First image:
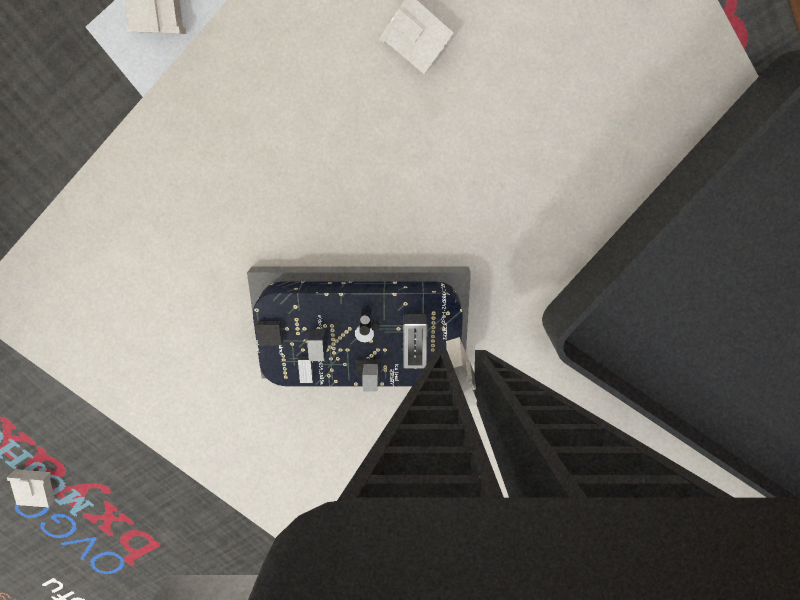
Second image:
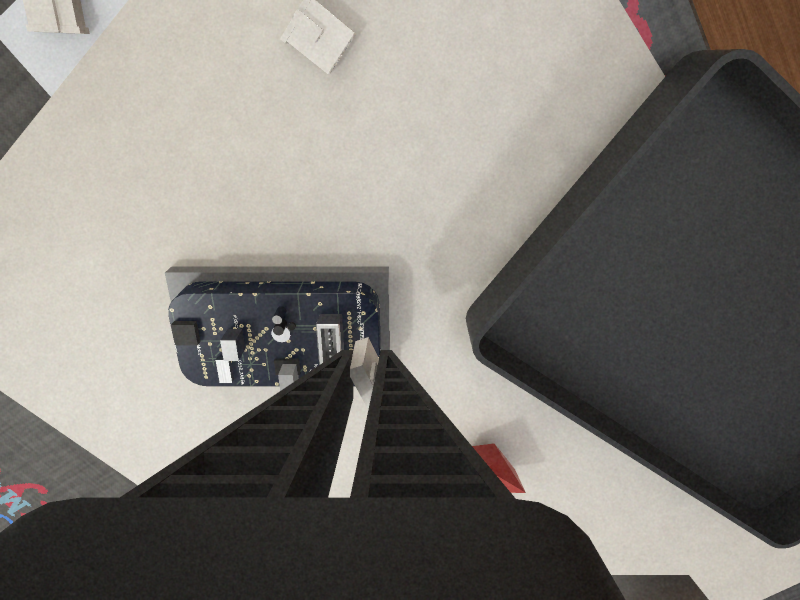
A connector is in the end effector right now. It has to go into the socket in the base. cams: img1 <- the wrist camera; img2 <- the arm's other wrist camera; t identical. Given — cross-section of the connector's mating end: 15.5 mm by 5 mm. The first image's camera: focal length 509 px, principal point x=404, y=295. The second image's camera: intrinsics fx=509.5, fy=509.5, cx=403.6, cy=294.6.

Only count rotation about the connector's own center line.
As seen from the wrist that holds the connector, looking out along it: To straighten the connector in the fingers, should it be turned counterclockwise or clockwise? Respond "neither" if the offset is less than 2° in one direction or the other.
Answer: clockwise
